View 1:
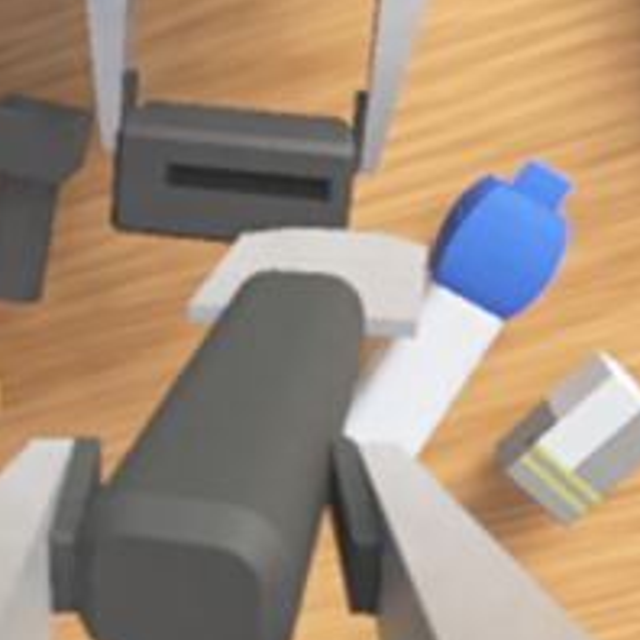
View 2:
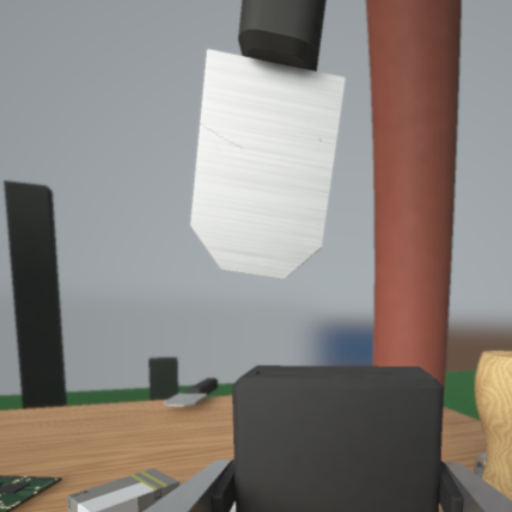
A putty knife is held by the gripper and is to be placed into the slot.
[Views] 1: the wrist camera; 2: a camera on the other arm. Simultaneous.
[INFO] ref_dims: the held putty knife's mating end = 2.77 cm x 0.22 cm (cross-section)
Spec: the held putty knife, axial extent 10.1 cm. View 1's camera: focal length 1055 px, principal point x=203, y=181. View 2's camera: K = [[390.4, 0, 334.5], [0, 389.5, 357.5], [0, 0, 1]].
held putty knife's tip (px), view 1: x=338, y=234
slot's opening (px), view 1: x=248, y=182
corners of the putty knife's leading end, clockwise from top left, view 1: x=296, y=228, x=381, y=233, x=381, y=240, x=296, y=235
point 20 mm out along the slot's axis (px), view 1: x=242, y=210
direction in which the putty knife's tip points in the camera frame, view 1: [0.23, -0.20, 0.95]
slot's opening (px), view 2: x=324, y=372
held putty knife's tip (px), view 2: x=253, y=274
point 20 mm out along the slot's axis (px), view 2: x=324, y=280
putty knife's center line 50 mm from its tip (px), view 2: x=283, y=23
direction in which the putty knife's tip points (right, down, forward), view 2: [-0.15, 0.98, 0.14]
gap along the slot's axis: 21.4 mm
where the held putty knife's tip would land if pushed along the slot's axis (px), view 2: x=255, y=371
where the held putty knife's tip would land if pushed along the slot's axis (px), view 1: x=334, y=201
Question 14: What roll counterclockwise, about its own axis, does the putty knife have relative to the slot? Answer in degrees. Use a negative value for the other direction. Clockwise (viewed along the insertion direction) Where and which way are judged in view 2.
5
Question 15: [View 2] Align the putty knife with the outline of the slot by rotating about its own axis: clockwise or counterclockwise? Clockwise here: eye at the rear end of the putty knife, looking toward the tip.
clockwise
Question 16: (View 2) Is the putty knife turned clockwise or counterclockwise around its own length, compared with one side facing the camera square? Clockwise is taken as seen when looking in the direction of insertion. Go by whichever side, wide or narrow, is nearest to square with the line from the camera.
clockwise
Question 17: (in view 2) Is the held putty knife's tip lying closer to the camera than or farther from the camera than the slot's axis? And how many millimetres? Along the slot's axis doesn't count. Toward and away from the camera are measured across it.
farther, 3.9 mm
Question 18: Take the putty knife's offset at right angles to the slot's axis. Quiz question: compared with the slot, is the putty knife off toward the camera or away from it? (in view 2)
Away from it
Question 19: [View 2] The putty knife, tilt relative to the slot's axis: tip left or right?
left
